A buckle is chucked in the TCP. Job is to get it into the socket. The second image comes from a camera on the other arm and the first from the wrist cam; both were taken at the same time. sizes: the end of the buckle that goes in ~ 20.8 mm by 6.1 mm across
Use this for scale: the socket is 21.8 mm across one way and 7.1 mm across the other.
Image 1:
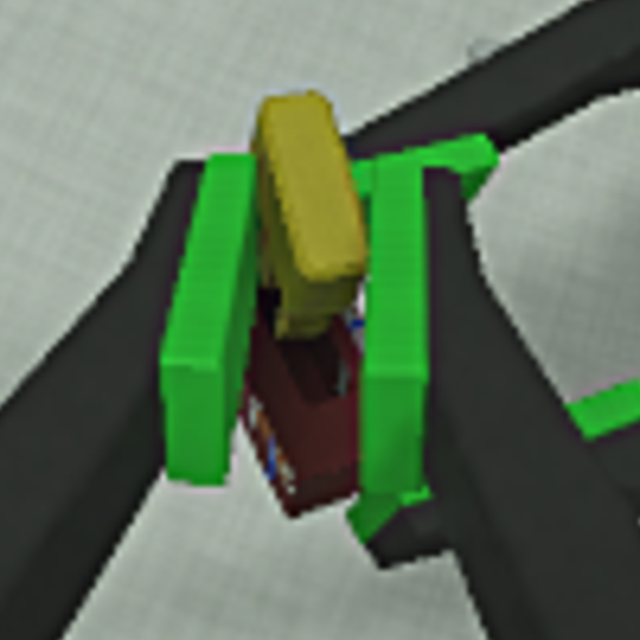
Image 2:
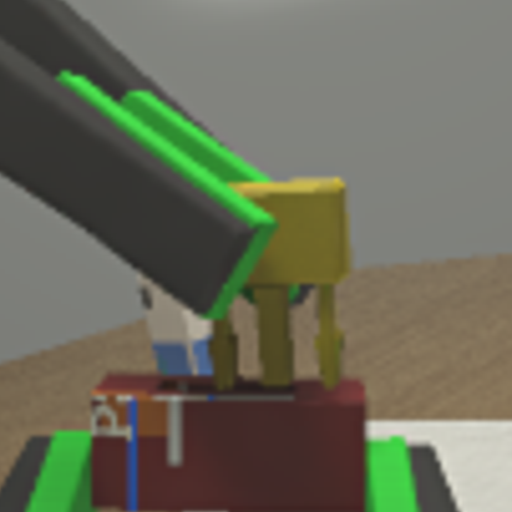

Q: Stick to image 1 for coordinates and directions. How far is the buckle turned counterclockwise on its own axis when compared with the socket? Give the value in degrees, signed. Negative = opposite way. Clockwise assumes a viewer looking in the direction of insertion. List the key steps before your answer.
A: Across its leading end, its midline runs from (261,278) to (306,271)
Matched to the socket, that would run from (263,281) to (305,267)
So it's rolled about 9° clockwise
Answer: -9
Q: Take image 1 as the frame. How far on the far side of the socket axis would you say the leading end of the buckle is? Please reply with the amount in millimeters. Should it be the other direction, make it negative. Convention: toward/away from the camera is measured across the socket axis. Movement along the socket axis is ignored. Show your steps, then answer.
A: Image 1: leading end at (284,274), socket at (298,330)
Image 2: leading end at (279,383), socket at (227,387)
Let g be the gap along the axis, d the offset away from image 1's camera, and s the offset to the right in image 1
s ≈ -3.0 mm
In image 1 it looks 7.4 mm out along the axis: 0.4 g + 0.92 d + 0.02 s = 7.4
In image 2 it looks 0.8 mm out along the axis: 0.97 g - 0.13 d - 0.18 s = 0.8
Solving: g = 1.3 mm, d = 7.6 mm
Answer: 7.6
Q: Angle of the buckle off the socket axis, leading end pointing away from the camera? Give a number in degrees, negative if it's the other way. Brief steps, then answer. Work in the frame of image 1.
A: If it were straight, the buckle would be seen about 25° from end-on
It's seen about 23° from end-on
Its back end leans 25 - 23 = 2° towards the camera, so its leading end points away from the camera
Answer: 2
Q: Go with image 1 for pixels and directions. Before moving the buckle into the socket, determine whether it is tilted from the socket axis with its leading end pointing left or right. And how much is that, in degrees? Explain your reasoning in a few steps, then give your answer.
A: Leading end at (284,274)
30 mm back along its center line: (314,185)
If it were straight, that would be at (298,170)
The difference has a component of 17.6 px right
At about 8.57 px/mm, that's 17.6 / 8.57 = 2.1 mm
Its back end leans asin(2.1 / 30) = 4° that way, so its leading end points left
Answer: left, 4°
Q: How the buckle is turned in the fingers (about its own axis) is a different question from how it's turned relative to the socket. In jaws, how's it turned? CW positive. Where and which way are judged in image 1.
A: -16°
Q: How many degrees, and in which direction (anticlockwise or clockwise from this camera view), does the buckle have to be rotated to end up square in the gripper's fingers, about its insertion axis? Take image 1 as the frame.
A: 16°, clockwise
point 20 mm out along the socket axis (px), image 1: (309,269)
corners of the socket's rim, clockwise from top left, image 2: (159,380), (297,384), (297,394), (154,390)
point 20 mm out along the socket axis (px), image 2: (227,264)
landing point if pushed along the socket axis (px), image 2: (279,390)
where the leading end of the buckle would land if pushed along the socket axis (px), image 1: (283,278)
